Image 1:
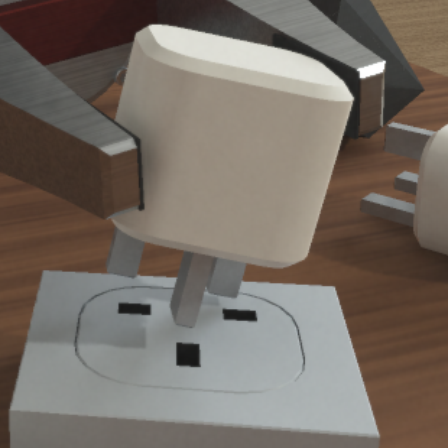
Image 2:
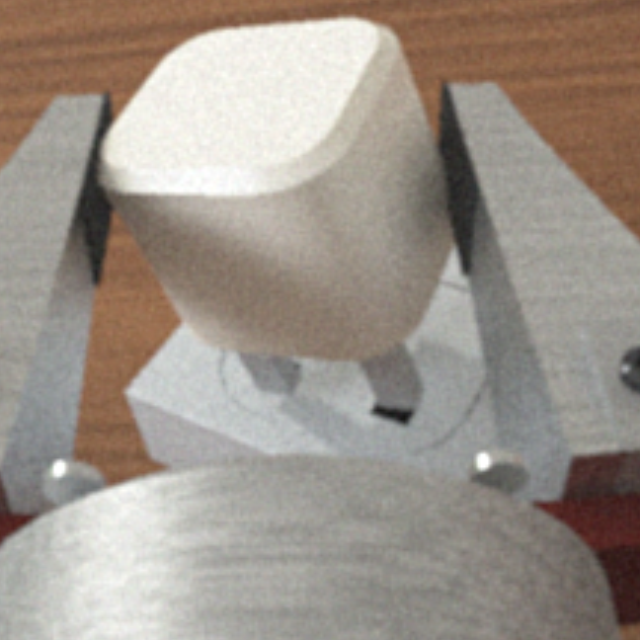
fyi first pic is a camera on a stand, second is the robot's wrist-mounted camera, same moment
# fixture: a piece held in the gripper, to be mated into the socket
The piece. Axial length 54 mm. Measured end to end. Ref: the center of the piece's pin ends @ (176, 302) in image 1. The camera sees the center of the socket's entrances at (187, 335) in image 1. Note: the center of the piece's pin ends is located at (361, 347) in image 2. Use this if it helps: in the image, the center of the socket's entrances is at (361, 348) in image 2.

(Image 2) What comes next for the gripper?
Tilt the piece's rear end 12.7° right and 2.4° towards the camera, pivoting on its tip. Roll it 6.7° clockwise, as seen from its rear end. Shift the piece 4.4 mm away from the camera. Then guide it straight in.

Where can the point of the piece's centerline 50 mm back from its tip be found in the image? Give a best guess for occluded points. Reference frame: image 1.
(238, 70)

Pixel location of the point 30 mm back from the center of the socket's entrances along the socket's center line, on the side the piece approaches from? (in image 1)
(193, 199)

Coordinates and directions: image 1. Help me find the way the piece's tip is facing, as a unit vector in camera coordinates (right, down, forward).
[-0.20, 0.95, 0.24]

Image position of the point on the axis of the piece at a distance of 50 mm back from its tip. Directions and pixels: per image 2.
(247, 111)

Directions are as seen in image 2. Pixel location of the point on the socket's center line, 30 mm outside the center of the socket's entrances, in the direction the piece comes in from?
(344, 219)

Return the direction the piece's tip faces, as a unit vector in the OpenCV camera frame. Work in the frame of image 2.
[0.38, 0.78, 0.49]

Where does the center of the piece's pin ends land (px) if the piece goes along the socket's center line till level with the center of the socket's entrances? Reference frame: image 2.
(364, 368)

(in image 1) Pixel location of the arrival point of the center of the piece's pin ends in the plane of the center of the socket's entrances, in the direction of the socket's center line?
(175, 325)
